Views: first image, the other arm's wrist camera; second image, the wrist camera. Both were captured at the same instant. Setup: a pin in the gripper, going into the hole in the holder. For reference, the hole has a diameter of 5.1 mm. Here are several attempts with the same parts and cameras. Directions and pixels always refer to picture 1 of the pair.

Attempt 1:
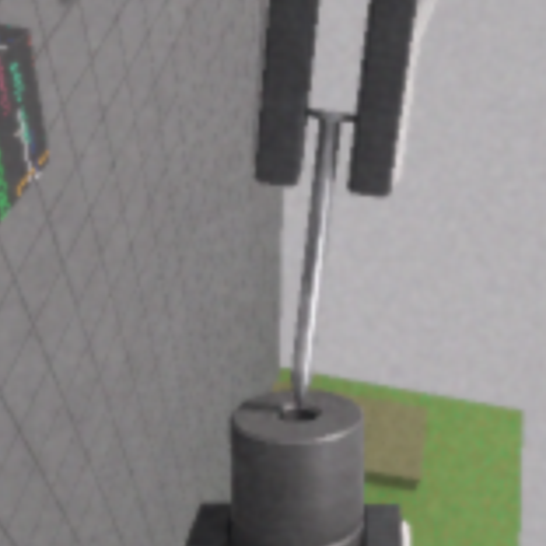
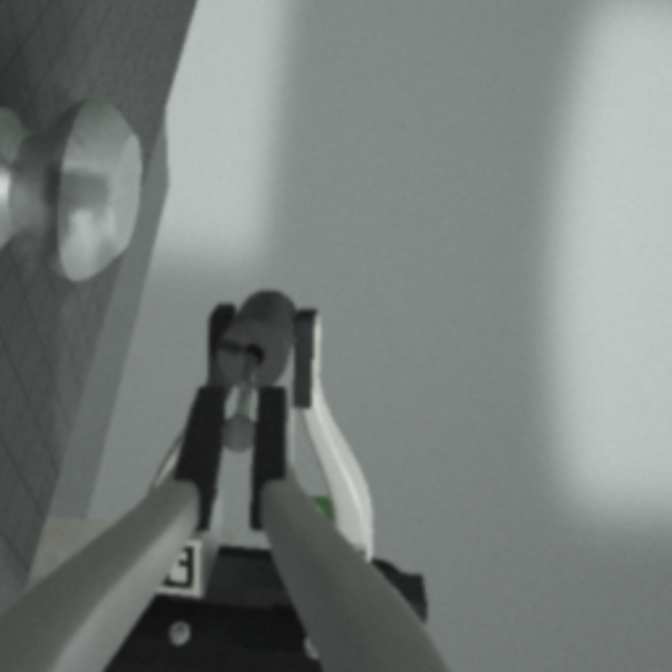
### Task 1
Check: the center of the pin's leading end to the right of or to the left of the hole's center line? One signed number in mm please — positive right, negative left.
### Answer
0

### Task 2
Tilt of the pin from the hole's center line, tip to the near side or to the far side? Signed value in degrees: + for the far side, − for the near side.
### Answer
1

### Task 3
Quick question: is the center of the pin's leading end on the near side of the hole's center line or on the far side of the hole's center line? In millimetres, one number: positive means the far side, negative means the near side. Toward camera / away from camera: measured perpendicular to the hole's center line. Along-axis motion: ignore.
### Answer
1
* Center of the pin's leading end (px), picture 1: (297, 409)

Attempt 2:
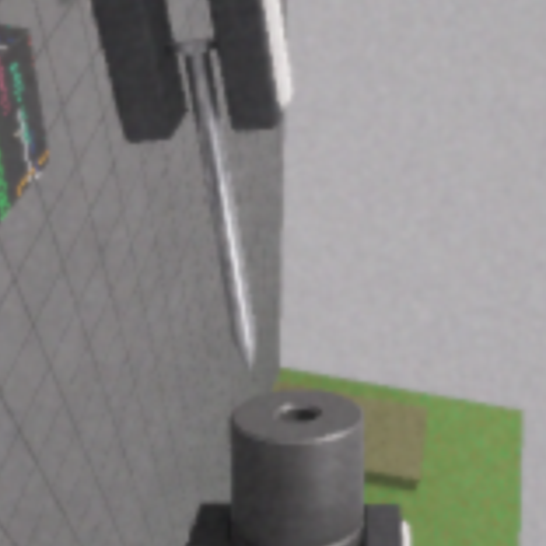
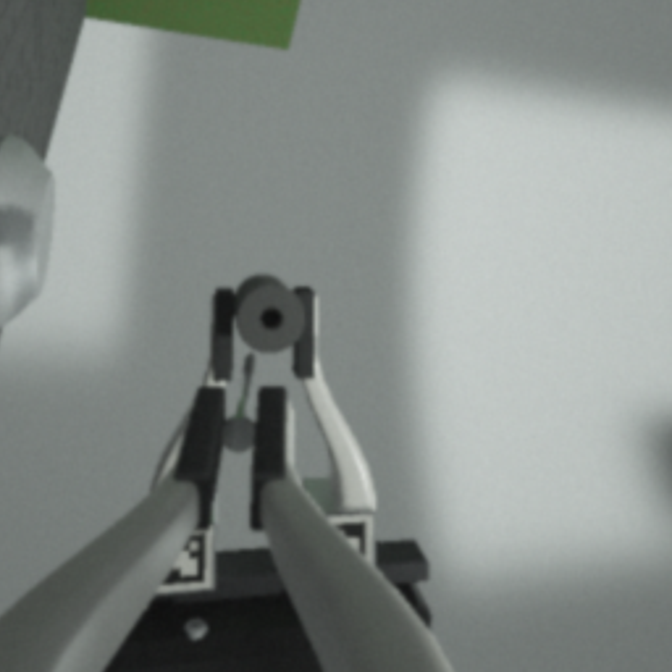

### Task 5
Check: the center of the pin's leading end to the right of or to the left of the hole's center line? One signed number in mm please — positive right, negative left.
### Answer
-6

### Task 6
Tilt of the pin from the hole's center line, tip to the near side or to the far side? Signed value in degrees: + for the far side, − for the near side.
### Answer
8

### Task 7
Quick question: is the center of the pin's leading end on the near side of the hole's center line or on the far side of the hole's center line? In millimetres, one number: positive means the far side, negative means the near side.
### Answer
-6
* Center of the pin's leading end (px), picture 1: (249, 371)

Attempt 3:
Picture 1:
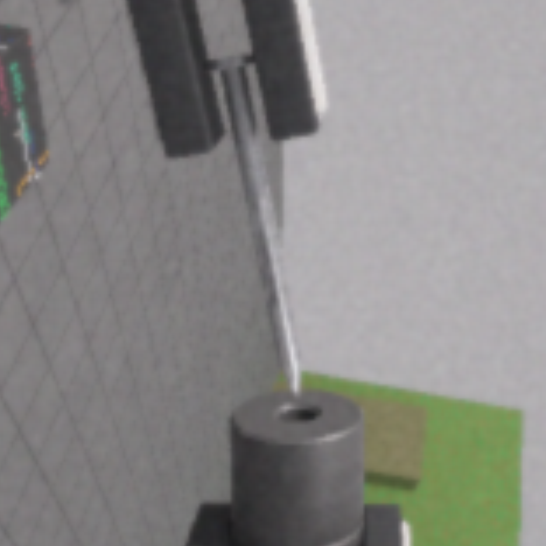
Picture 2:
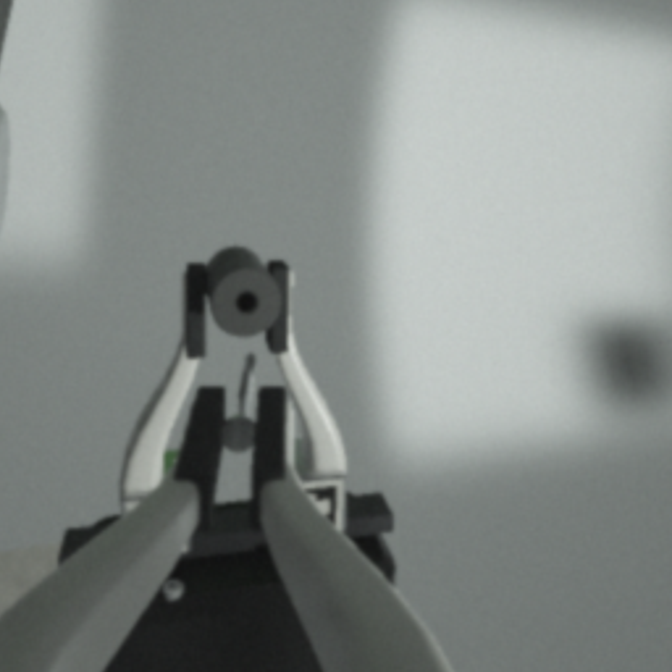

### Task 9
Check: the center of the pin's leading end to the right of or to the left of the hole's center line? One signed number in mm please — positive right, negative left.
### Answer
0

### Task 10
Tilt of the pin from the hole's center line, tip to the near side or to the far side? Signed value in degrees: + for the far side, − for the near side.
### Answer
-1

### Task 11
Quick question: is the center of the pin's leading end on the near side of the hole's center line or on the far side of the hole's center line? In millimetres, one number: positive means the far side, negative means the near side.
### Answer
-10
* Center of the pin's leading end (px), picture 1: (296, 396)

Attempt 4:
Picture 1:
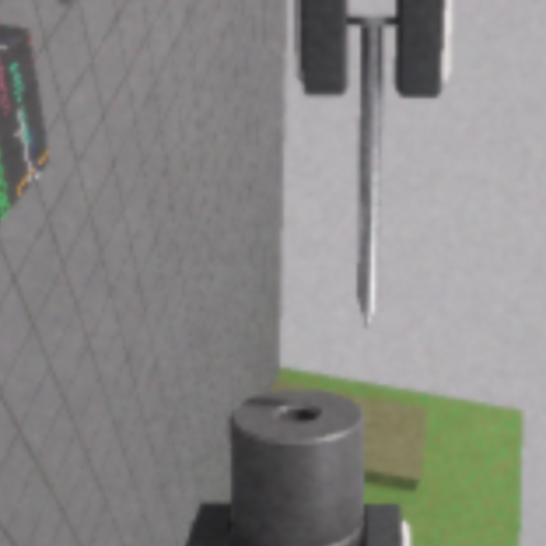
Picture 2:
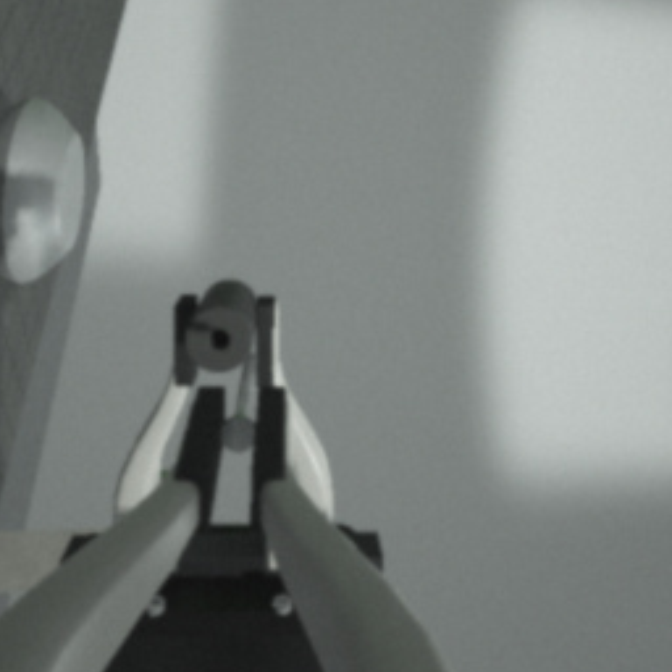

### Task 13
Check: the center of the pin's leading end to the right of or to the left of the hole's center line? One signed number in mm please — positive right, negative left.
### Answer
9

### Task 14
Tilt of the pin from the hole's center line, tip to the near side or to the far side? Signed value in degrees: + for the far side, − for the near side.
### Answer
0

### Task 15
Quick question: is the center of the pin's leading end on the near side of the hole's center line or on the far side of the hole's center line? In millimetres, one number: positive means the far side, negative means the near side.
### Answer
1
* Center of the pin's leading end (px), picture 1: (368, 329)

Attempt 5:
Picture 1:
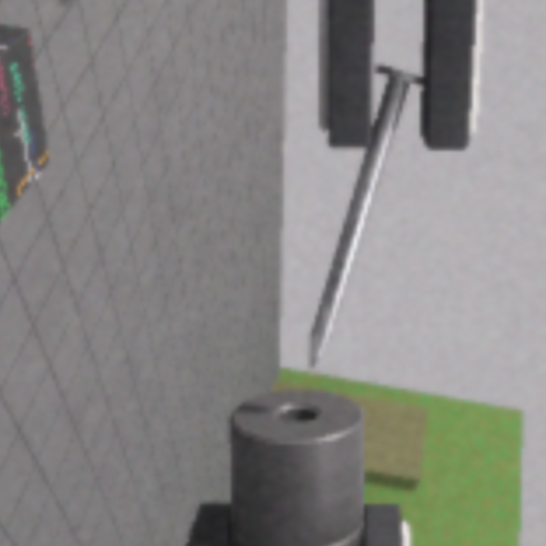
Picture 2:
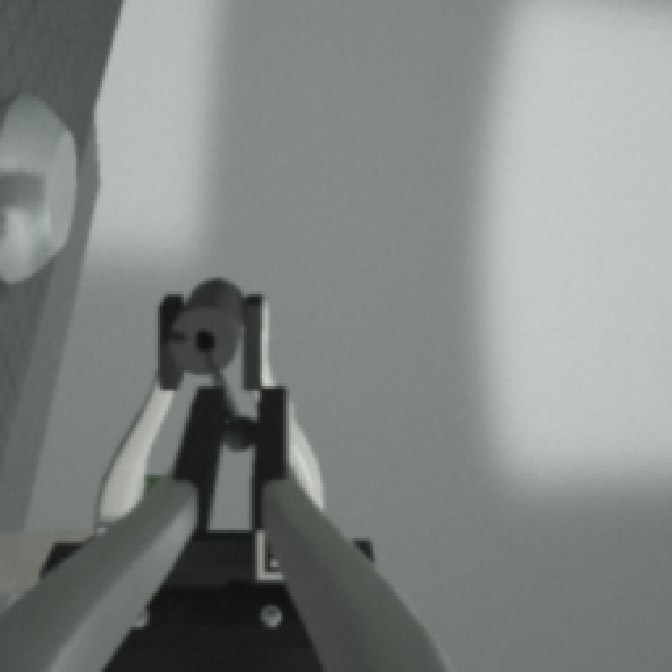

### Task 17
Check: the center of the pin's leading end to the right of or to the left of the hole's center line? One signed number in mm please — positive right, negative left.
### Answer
2

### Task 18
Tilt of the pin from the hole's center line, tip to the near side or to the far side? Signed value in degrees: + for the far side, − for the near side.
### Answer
2

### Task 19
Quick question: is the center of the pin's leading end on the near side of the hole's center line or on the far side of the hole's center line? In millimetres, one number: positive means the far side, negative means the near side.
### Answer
-1
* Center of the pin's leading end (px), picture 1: (311, 368)

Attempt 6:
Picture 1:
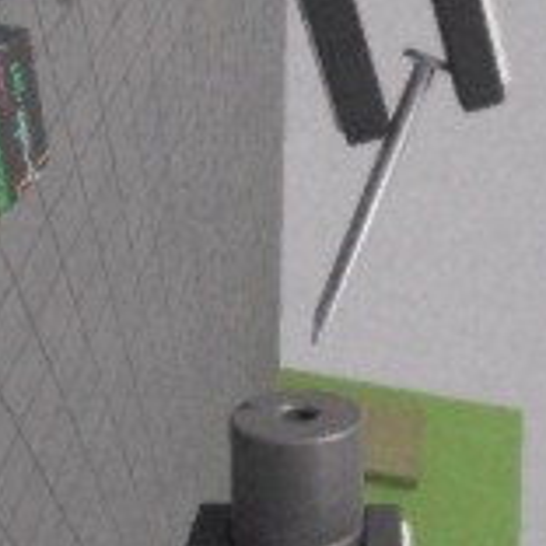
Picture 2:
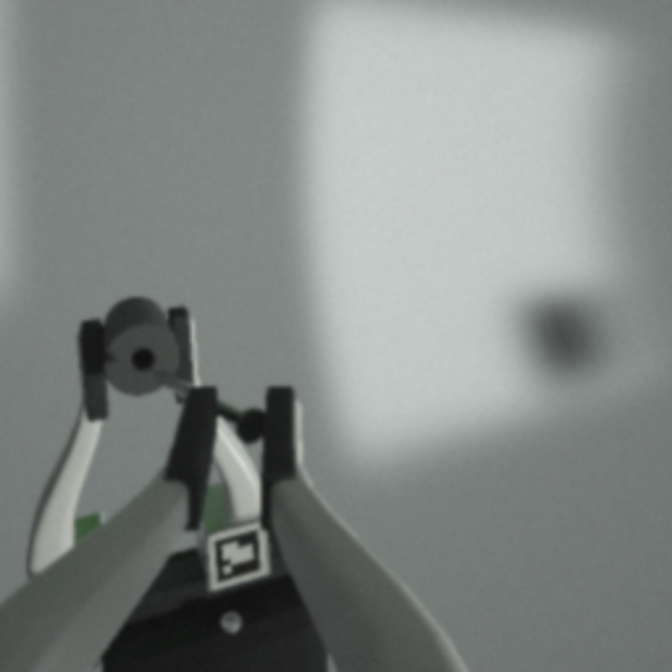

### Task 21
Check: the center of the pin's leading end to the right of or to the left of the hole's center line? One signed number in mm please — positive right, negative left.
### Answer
2

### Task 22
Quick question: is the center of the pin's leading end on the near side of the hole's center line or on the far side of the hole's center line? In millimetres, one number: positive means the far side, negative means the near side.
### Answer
0
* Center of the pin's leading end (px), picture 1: (312, 346)
